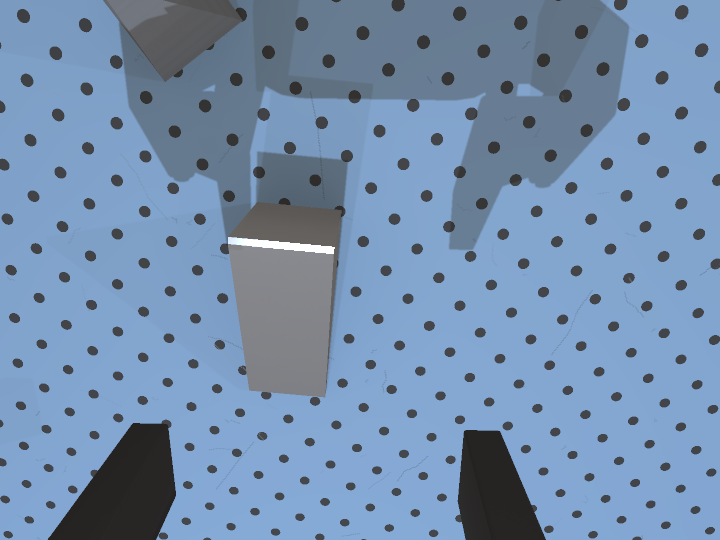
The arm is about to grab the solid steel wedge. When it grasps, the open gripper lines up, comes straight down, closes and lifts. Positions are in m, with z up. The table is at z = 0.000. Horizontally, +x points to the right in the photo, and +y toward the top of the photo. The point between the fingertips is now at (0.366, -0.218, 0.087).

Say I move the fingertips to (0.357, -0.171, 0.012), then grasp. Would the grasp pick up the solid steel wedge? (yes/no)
no

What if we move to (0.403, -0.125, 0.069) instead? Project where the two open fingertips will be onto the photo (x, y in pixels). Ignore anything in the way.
(342, 6) and (669, 11)

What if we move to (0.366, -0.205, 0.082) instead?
(173, 397) and (460, 403)

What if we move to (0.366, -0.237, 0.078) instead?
(193, 502) and (449, 507)

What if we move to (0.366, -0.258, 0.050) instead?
(227, 489) and (434, 493)

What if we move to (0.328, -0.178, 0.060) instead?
(34, 250) and (296, 255)

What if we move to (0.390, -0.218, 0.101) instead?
(271, 507) and (594, 514)

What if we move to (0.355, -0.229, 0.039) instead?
(191, 389) and (397, 393)
